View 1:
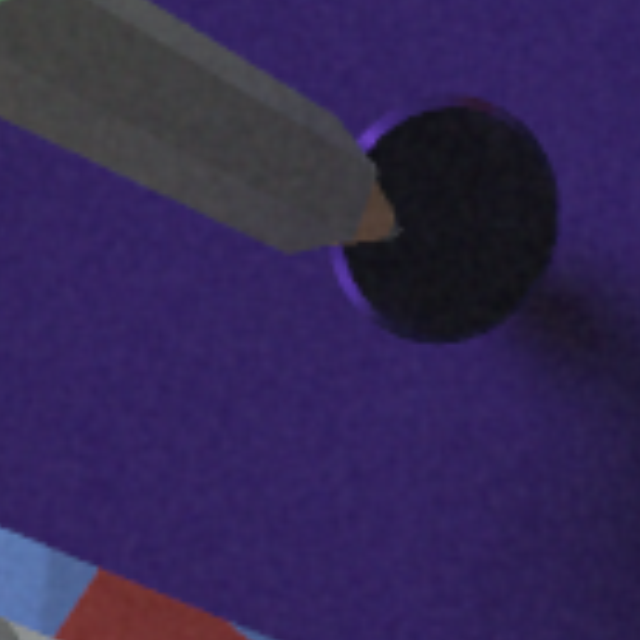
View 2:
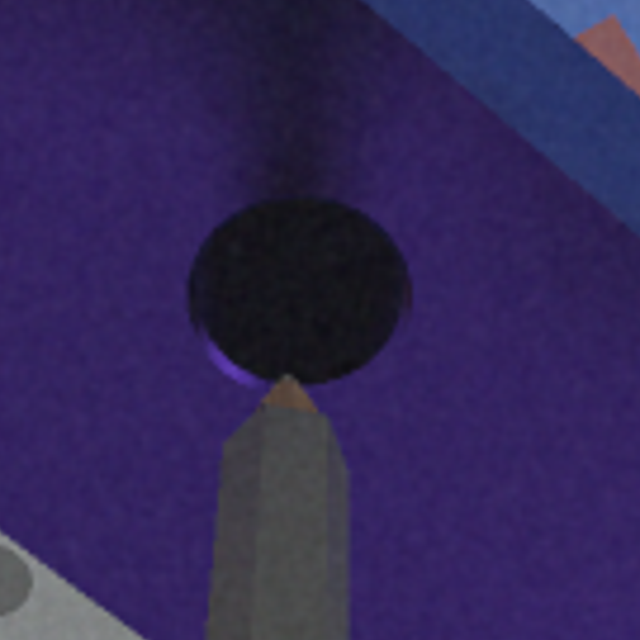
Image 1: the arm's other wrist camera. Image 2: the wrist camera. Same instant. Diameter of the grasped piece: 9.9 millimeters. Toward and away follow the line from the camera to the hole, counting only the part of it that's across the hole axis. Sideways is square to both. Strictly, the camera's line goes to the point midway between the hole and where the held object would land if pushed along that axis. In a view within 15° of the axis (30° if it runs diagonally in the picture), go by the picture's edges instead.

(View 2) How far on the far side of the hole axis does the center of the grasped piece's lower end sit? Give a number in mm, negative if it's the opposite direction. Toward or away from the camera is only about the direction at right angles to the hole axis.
3
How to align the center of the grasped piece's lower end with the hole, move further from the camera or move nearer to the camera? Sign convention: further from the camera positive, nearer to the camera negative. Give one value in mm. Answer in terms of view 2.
-3
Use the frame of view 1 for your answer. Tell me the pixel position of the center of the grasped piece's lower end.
(394, 230)
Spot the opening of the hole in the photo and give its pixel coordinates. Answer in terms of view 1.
(441, 219)
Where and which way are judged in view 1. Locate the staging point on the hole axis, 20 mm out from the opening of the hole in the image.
(330, 156)
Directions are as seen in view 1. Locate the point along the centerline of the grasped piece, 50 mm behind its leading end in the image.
(16, 24)
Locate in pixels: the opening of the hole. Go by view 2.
(299, 297)
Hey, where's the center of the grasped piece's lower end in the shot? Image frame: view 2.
(288, 378)
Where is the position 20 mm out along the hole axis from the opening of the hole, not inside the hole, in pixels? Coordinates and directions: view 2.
(296, 407)
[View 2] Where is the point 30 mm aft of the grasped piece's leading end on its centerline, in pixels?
(280, 565)
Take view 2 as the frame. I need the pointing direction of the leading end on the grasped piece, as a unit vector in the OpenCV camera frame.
[0.02, -0.39, 0.92]
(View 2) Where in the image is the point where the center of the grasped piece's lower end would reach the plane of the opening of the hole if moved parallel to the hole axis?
(290, 327)
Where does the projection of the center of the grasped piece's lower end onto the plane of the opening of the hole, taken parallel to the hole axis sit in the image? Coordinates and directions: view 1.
(444, 257)
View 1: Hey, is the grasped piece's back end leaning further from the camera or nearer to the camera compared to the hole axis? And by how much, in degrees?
Further, 1 degree
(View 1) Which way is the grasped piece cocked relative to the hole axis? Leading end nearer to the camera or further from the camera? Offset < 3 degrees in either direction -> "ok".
ok
